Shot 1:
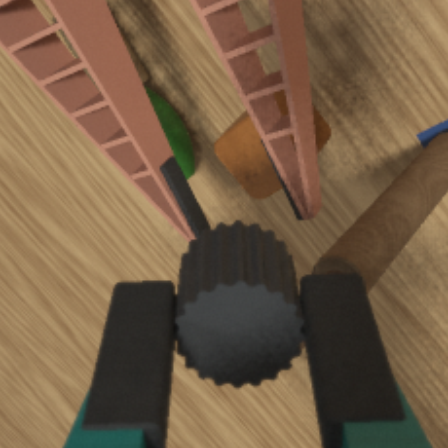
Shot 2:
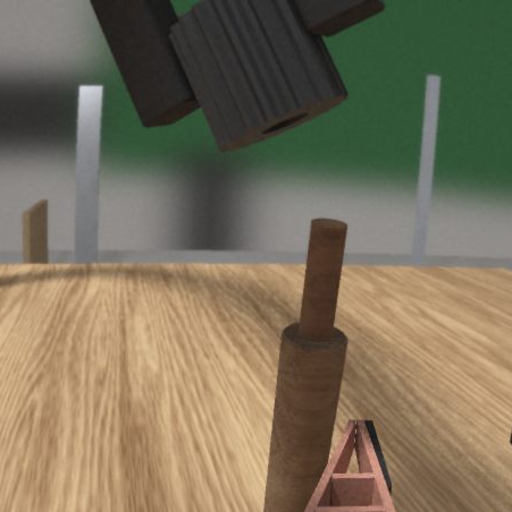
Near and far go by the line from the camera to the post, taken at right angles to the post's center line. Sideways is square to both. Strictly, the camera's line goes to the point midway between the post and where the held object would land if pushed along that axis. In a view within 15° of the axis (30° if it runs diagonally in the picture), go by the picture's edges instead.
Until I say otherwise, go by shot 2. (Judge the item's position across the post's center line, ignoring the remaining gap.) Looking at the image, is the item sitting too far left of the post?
Yes
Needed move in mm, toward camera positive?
-29.3 mm
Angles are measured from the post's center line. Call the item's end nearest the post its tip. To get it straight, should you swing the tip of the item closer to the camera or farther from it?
farther
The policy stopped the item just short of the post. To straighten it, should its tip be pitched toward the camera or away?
Its tip should be pitched away from the camera.
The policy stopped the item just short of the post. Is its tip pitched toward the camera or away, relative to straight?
Its tip is pitched toward the camera.
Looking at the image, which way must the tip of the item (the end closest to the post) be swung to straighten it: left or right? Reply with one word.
left
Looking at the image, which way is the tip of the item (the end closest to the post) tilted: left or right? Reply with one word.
right
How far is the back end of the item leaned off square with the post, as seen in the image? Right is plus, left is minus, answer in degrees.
-30°
